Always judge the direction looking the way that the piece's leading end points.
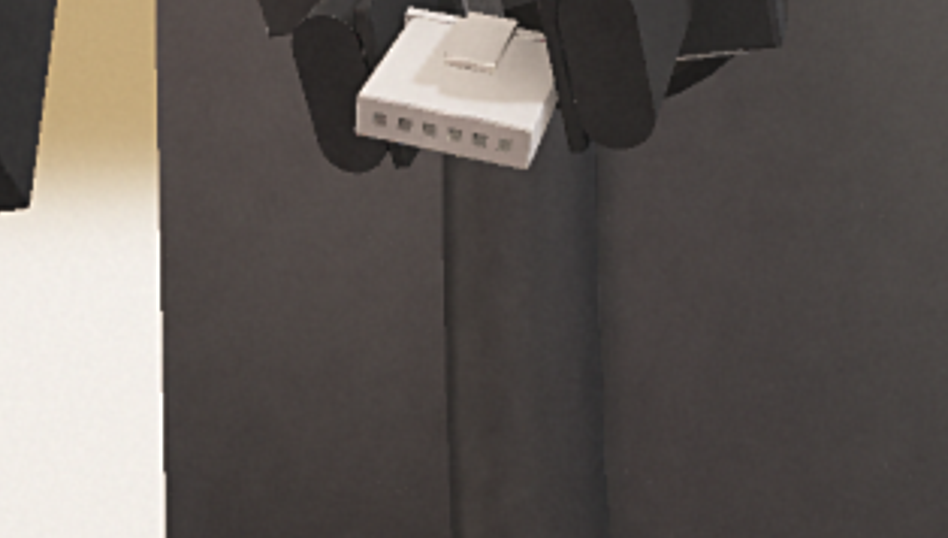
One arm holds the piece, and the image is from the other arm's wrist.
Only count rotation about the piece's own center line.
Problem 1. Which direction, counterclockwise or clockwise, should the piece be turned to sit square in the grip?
Clockwise
